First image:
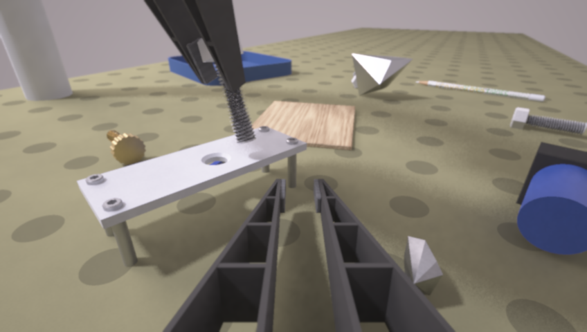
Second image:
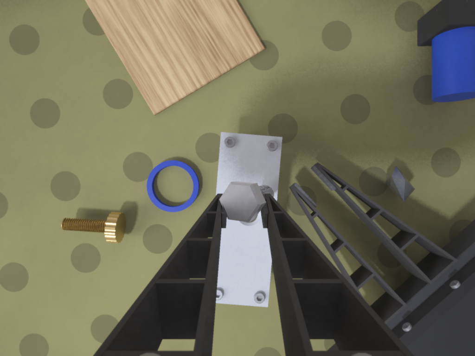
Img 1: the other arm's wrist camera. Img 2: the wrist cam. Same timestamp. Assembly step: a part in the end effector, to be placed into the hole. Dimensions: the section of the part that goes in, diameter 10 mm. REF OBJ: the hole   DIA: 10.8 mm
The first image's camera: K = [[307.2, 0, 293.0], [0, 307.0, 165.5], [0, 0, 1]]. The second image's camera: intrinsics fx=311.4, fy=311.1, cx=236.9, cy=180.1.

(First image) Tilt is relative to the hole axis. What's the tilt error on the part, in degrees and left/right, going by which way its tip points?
11° right

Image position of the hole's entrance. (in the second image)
(248, 214)

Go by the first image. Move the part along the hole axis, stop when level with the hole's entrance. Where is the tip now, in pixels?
(247, 156)

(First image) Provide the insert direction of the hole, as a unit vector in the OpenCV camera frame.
[-0.01, 0.89, 0.46]

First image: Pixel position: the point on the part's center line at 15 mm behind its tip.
(237, 109)

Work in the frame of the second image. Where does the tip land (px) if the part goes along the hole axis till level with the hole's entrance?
(264, 193)

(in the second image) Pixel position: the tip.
(265, 194)

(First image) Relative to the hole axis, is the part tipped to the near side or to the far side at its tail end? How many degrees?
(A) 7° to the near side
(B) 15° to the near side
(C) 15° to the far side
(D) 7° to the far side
C

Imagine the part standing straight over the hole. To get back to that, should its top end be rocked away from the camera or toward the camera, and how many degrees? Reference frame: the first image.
Toward the camera, 15 degrees.

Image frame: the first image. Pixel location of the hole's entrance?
(216, 158)

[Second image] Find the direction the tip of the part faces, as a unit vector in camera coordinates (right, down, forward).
[0.31, -0.03, 0.95]

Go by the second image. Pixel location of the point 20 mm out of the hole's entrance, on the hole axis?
(250, 219)

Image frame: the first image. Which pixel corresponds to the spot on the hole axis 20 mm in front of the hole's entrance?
(211, 118)

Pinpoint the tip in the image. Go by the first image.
(246, 141)

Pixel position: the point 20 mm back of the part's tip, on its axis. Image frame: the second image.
(256, 196)

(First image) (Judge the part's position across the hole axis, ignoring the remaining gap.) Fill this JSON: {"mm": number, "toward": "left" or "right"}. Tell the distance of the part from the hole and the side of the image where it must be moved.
{"mm": 14.8, "toward": "left"}

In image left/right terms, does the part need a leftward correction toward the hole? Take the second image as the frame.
Yes

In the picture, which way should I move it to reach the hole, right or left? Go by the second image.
left

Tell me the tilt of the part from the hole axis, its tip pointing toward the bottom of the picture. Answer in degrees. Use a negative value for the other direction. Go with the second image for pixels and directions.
0
